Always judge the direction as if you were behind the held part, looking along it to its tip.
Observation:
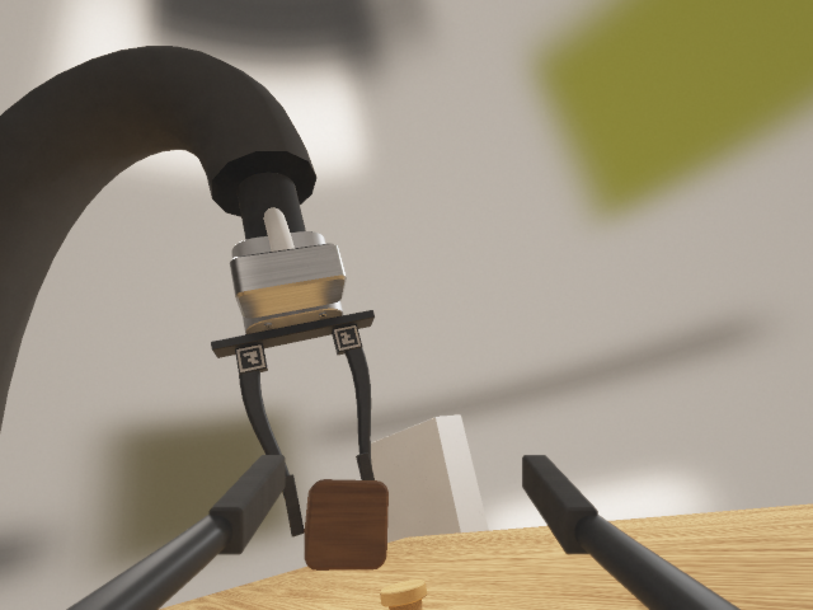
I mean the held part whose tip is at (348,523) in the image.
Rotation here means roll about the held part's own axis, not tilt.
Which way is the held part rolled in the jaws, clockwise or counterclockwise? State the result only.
Counterclockwise
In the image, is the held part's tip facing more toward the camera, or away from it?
Toward
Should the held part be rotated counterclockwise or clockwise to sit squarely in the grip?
Clockwise
